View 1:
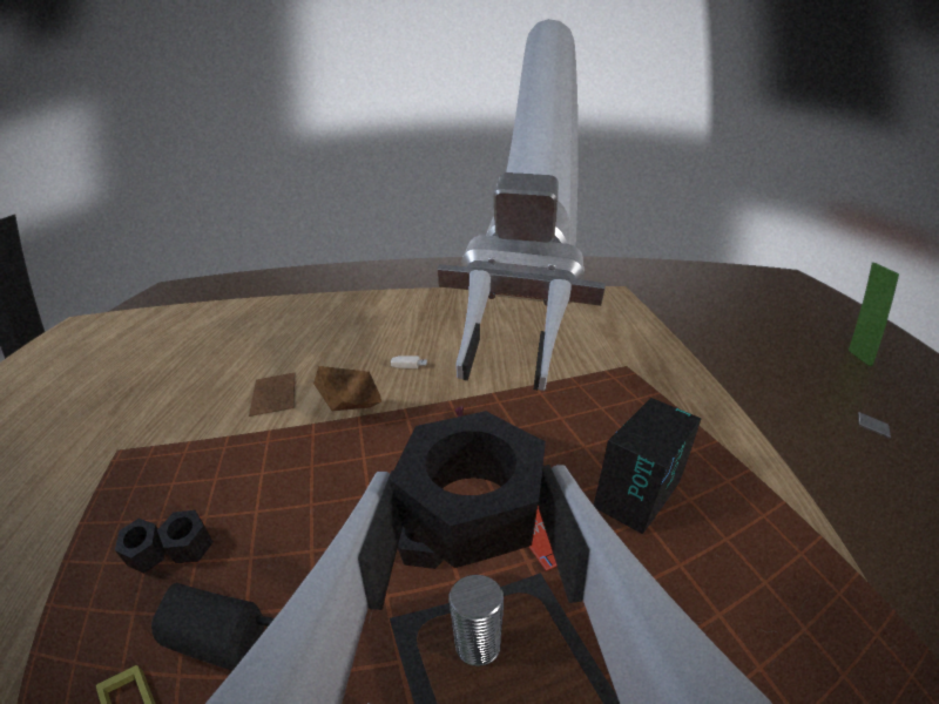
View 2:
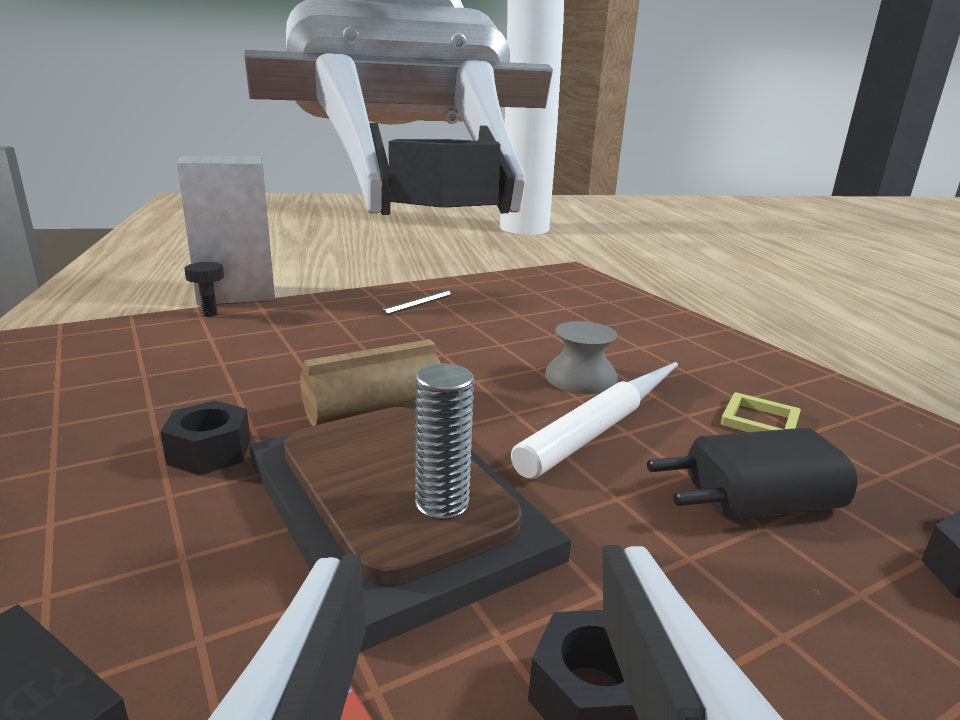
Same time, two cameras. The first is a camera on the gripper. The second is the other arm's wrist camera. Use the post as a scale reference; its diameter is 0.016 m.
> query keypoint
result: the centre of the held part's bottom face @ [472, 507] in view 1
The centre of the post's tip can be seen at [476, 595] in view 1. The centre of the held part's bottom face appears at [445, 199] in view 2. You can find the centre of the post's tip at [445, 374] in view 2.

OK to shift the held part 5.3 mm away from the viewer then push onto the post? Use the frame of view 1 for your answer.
Not yet. Tilt the held part's top 3 degrees away from the viewer, pivoting on its lower end. Then make that move, and slide it straight on.
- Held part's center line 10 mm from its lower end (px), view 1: [471, 474]
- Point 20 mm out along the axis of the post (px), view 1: [474, 557]
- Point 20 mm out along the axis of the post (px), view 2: [446, 304]
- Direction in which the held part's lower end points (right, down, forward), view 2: [-0.03, 0.93, 0.36]
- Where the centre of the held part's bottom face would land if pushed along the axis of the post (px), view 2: [442, 366]
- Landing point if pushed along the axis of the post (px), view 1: [476, 610]
